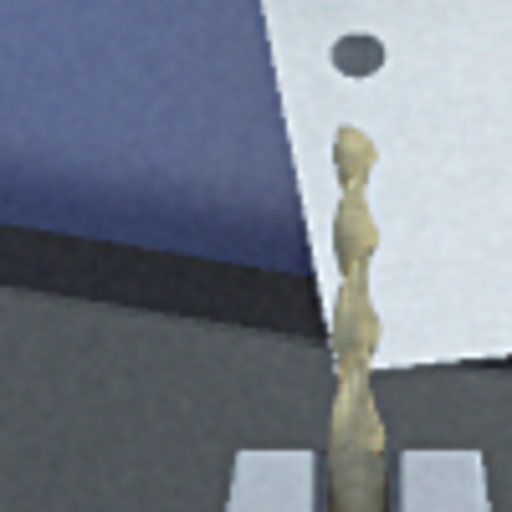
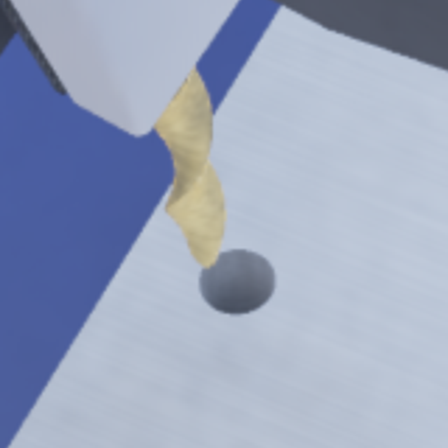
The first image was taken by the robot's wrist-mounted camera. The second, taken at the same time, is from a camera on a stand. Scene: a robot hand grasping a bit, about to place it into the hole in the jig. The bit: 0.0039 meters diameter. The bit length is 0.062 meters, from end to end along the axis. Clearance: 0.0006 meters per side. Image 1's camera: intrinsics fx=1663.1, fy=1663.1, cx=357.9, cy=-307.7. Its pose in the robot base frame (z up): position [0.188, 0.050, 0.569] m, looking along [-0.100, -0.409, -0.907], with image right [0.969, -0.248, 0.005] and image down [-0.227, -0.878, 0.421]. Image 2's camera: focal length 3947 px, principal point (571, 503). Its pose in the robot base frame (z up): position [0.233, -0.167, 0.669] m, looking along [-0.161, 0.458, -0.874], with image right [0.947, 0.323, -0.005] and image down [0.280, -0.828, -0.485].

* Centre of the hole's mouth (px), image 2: (237, 281)
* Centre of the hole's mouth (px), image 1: (358, 55)

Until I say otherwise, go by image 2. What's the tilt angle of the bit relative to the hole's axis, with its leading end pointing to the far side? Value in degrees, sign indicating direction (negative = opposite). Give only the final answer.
0

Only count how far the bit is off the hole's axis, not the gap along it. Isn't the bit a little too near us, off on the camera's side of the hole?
Yes

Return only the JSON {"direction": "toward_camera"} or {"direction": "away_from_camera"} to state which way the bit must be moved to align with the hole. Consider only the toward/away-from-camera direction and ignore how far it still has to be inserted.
{"direction": "away_from_camera"}
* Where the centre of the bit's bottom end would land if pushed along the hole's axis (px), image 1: (355, 79)
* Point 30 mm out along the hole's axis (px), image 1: (360, 304)
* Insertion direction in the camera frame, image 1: [-0.01, -0.42, 0.91]
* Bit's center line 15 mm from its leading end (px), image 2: (179, 109)
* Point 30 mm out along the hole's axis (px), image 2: (197, 14)
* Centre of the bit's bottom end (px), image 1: (355, 137)
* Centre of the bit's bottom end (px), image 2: (200, 242)
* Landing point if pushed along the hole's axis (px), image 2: (211, 308)
